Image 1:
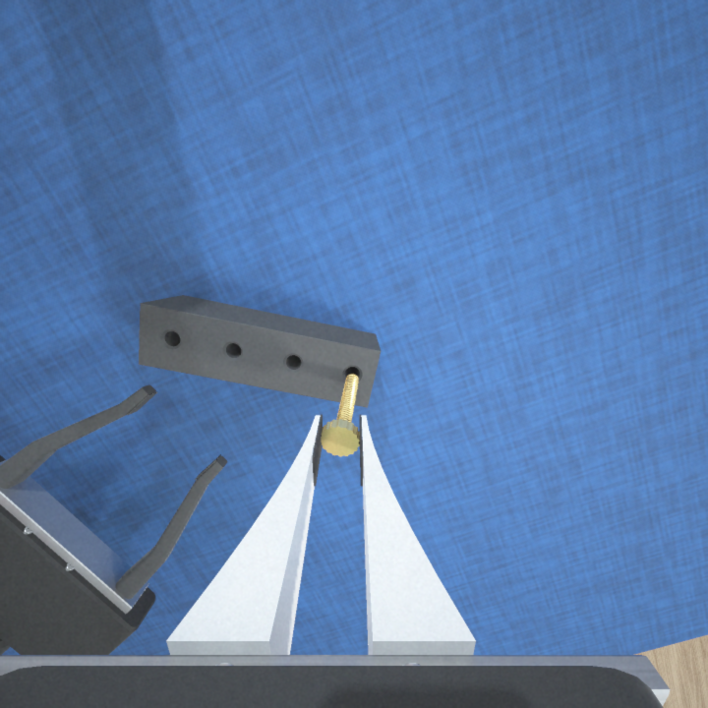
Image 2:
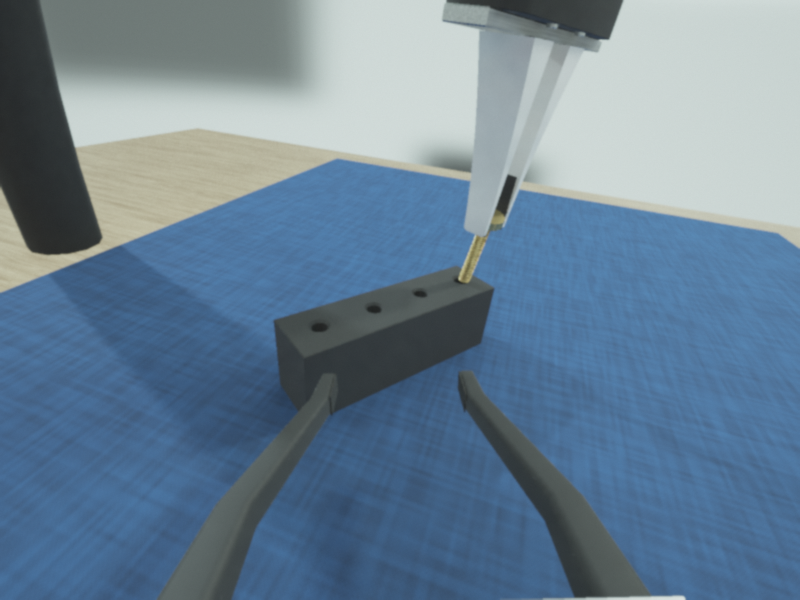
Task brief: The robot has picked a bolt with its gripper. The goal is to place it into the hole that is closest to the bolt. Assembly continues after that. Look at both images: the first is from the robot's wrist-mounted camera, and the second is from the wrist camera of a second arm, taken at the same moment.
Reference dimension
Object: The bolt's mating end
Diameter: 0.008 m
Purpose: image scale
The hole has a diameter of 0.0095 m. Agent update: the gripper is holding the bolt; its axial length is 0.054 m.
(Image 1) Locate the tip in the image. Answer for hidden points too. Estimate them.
(352, 379)

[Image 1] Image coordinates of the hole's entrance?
(352, 374)

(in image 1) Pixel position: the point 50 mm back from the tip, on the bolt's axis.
(340, 435)

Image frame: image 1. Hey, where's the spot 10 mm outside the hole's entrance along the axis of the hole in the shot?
(352, 380)

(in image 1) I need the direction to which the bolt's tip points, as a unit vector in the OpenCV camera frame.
[0.11, -0.48, 0.87]

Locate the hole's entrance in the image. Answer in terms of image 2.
(460, 279)

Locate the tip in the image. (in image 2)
(463, 279)

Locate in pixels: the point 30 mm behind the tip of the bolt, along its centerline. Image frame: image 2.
(477, 246)

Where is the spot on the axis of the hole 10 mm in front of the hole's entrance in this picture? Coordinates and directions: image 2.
(462, 267)

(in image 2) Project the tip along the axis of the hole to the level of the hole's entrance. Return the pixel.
(463, 280)

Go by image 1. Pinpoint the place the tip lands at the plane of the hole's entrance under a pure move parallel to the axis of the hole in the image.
(352, 378)

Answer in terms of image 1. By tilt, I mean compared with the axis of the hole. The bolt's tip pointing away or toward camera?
toward

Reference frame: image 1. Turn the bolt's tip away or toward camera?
away

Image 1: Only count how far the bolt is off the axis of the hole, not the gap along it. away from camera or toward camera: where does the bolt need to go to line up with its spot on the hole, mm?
toward camera, 2.6 mm

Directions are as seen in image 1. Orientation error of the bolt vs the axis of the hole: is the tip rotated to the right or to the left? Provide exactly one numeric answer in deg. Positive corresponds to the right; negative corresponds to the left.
6

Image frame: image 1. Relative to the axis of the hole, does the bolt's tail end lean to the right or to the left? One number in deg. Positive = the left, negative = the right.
6
